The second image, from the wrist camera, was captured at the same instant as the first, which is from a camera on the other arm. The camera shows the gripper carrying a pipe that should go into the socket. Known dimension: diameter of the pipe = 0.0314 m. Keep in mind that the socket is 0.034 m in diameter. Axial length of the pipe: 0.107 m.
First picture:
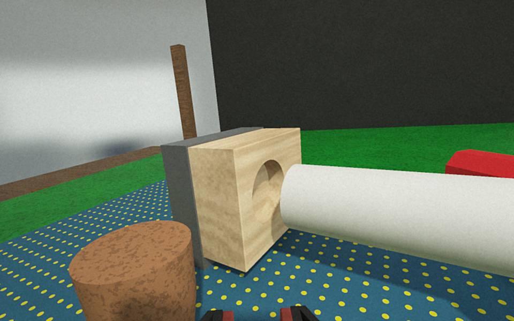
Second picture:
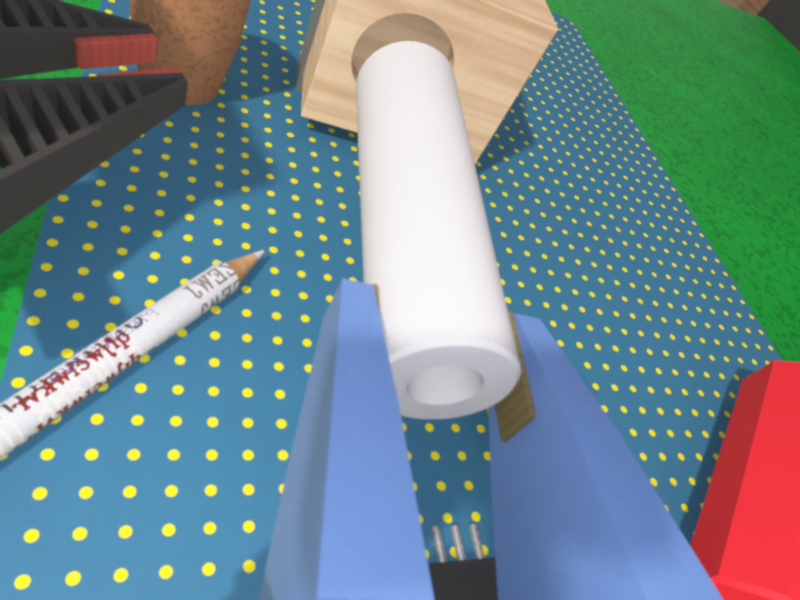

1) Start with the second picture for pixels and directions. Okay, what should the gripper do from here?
It's lined up and straight, so slide it straight in.
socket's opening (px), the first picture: (270, 191)
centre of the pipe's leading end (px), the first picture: (294, 195)
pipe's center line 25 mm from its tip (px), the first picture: (347, 203)
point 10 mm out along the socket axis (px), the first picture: (287, 194)
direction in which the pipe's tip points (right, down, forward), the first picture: [-0.83, -0.06, 0.55]
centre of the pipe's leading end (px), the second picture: (405, 88)
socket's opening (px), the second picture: (402, 64)
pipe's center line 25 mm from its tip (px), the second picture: (412, 137)
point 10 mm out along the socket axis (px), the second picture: (405, 81)
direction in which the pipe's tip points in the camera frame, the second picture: [-0.07, -0.78, 0.62]
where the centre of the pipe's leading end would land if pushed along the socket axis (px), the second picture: (402, 64)
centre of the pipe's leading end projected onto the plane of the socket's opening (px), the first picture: (270, 192)
